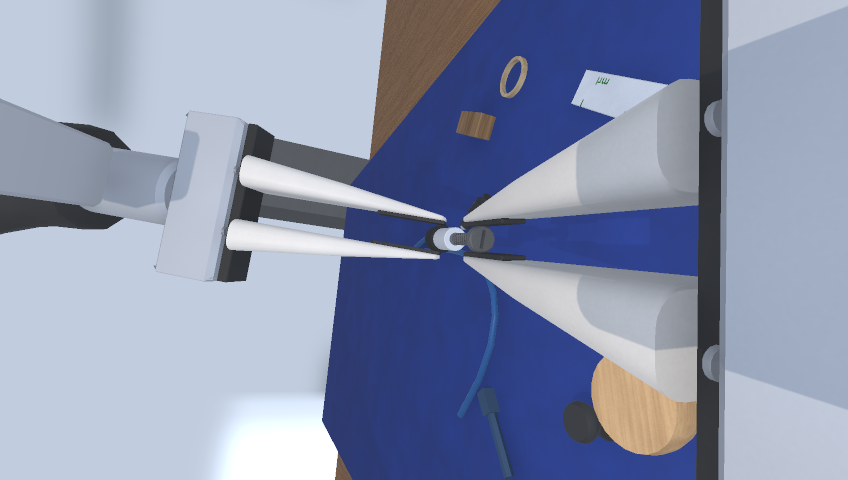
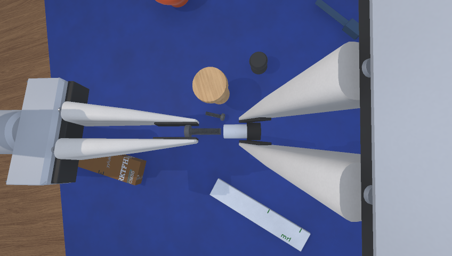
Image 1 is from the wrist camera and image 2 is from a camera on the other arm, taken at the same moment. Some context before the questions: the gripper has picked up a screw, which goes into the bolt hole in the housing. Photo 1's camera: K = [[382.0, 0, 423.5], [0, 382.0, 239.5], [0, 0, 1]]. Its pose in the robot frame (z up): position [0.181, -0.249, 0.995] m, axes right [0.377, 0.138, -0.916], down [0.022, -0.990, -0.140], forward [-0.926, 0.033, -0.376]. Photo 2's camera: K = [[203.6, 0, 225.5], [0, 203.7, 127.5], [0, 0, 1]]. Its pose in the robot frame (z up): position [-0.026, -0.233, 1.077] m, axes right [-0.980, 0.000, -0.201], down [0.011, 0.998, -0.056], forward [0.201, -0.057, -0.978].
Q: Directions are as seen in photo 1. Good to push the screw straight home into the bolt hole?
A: Yes. It's lined up and straight, so guide it straight in.
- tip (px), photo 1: (457, 239)
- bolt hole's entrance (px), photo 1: (455, 239)
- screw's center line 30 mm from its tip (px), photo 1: (482, 239)
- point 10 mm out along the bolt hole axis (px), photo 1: (462, 239)
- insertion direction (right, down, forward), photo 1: [-0.26, 0.00, 0.97]
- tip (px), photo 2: (220, 131)
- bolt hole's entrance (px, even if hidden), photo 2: (223, 131)
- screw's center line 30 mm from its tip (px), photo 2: (186, 131)
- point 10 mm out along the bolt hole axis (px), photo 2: (212, 131)
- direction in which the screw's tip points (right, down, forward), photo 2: [1.00, 0.00, -0.08]
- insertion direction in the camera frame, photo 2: [1.00, 0.00, -0.08]
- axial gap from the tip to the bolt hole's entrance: 3 mm
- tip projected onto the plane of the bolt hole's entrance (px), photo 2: (223, 131)
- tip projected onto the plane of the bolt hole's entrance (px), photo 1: (455, 239)
